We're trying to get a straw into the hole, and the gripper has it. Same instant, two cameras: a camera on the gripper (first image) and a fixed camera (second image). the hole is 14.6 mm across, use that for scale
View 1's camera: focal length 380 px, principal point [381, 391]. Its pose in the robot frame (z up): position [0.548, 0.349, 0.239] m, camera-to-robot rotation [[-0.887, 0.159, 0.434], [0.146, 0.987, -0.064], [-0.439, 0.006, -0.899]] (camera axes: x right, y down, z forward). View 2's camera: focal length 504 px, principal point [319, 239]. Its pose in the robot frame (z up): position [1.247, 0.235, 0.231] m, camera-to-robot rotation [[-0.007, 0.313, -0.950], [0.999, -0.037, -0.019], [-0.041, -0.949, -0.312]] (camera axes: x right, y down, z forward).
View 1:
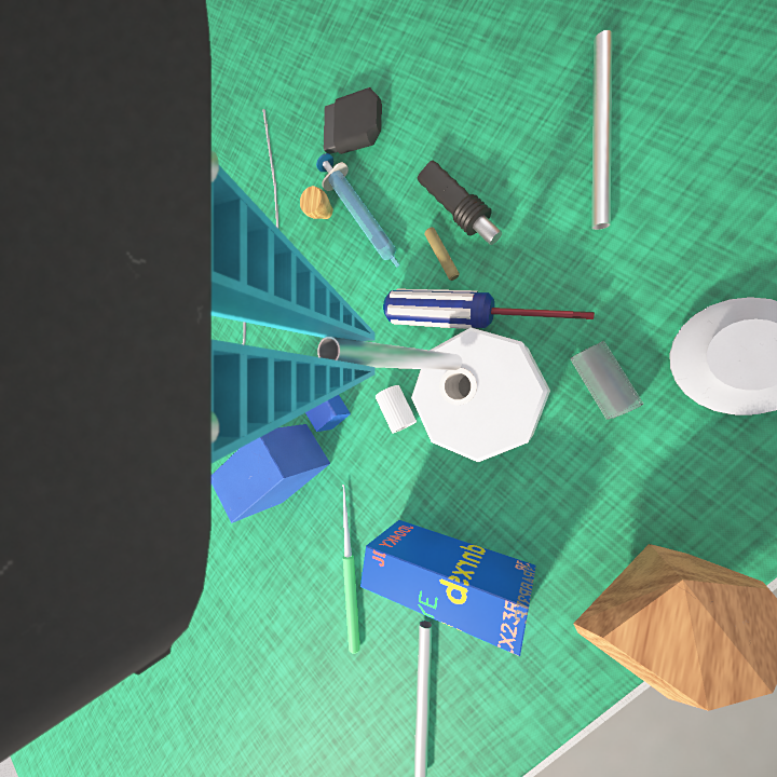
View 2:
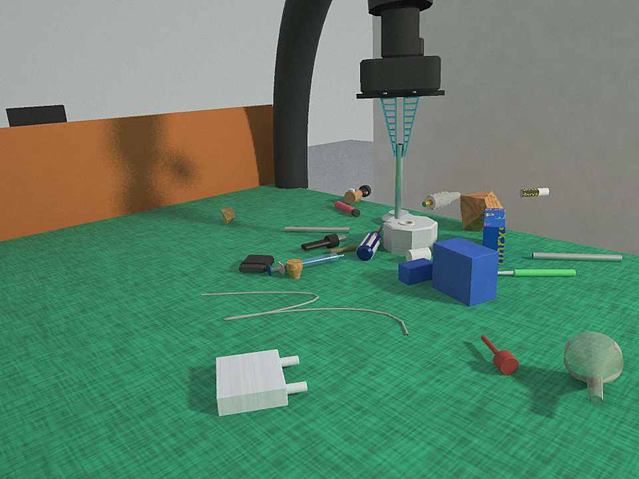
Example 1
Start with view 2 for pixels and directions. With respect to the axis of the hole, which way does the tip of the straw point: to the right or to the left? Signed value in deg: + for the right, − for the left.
-1

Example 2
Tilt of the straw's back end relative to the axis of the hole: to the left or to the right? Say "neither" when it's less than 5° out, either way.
neither

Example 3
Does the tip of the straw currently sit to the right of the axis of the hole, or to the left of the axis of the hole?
left

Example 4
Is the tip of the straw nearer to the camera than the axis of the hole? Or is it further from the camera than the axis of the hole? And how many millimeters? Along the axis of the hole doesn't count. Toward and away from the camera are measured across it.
0 mm

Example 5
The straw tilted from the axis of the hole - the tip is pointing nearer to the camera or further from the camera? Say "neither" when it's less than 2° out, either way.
further

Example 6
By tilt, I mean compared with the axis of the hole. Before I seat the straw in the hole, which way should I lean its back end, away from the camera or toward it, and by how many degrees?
Away from the camera, by 7 degrees.
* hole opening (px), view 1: [457, 386]
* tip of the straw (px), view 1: [454, 362]
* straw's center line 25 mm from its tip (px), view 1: [434, 360]
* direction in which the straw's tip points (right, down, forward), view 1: [0.54, -0.03, 0.84]
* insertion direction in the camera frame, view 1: [0.44, -0.01, 0.90]
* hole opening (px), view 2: [407, 222]
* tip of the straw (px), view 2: [397, 217]
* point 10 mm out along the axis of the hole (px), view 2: [407, 215]
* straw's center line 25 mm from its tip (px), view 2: [398, 200]
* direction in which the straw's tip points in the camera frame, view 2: [0.04, 0.91, 0.42]
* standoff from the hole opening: 6 mm
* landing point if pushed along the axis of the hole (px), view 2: [397, 222]
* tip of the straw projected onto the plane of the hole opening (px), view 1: [457, 362]

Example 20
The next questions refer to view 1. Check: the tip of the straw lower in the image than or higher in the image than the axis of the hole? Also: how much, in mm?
13 mm higher
